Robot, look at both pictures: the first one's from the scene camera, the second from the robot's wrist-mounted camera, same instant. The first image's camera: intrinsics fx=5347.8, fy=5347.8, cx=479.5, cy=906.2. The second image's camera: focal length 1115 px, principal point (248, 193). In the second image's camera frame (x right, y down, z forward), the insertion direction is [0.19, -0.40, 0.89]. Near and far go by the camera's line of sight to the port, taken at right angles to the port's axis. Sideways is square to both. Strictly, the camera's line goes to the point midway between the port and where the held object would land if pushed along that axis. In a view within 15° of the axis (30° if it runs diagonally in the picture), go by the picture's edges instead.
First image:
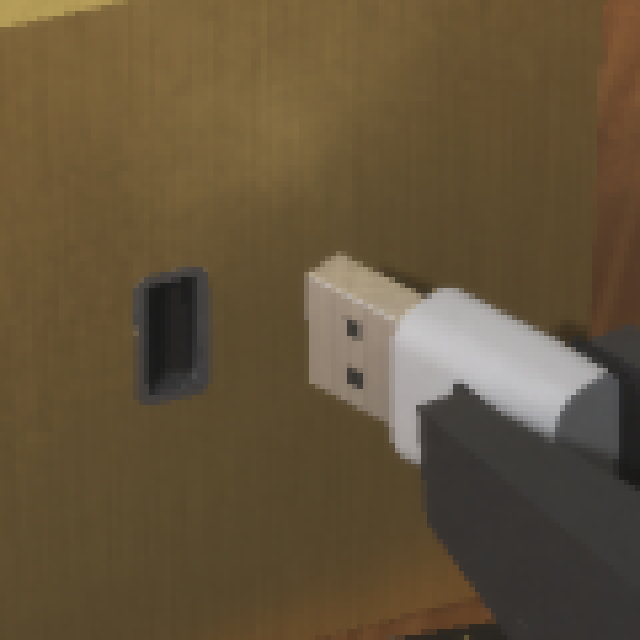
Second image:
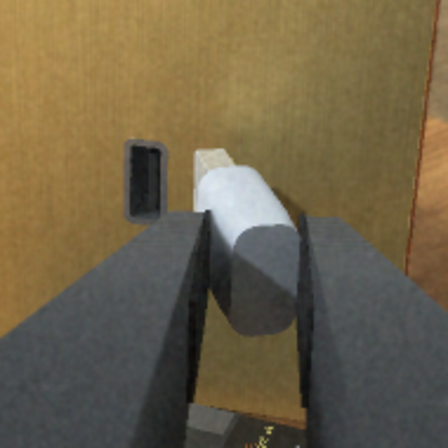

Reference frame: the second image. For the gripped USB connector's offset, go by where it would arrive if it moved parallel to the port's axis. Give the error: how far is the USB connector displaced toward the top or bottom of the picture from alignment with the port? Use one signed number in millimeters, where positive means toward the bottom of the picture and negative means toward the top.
-4 mm
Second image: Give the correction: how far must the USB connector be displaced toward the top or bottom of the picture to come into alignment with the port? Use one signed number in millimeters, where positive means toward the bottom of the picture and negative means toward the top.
+4 mm
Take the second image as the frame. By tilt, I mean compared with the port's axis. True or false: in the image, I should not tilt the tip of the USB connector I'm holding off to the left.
True
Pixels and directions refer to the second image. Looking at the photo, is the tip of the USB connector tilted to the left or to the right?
To the left.
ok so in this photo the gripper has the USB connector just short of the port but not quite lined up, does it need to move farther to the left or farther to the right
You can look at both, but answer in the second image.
farther to the left
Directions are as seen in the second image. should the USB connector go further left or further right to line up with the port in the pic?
further left
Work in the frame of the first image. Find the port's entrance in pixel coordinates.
(172, 336)
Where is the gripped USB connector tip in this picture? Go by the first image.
(323, 317)
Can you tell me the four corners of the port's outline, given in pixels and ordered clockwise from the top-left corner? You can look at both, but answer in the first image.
(145, 286), (197, 274), (199, 384), (148, 396)
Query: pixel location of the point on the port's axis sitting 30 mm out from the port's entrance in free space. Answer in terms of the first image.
(292, 535)
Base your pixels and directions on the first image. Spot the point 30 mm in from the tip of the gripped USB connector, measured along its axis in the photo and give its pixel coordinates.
(578, 451)
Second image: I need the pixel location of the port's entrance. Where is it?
(145, 183)
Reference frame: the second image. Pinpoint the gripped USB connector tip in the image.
(208, 186)
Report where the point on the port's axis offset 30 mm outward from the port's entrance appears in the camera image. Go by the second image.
(83, 272)
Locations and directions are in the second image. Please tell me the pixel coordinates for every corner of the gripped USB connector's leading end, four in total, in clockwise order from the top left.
(194, 149), (224, 148), (221, 222), (192, 224)
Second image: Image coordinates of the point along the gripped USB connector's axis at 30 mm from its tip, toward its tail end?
(263, 278)
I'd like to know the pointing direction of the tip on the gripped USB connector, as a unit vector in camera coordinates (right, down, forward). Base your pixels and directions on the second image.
[-0.26, -0.38, 0.89]
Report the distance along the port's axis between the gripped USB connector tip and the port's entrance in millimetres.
7 mm
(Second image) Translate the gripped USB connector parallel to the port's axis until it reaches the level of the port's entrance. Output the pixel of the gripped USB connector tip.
(219, 167)
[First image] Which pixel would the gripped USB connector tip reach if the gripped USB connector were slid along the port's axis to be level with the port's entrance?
(293, 270)
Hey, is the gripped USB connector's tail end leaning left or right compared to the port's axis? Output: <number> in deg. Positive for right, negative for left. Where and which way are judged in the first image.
+25
